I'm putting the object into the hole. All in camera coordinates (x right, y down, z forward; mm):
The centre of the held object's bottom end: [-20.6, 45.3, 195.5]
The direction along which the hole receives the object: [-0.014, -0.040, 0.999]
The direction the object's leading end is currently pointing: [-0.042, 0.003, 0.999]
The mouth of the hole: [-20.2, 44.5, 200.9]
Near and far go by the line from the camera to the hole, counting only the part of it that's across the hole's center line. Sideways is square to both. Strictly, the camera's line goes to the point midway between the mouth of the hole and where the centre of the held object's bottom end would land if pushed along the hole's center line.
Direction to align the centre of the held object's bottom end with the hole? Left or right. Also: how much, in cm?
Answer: right, 0.02 cm
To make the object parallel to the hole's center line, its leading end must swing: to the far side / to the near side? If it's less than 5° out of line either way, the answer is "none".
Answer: none
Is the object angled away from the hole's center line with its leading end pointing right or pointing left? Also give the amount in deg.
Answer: left, 1°
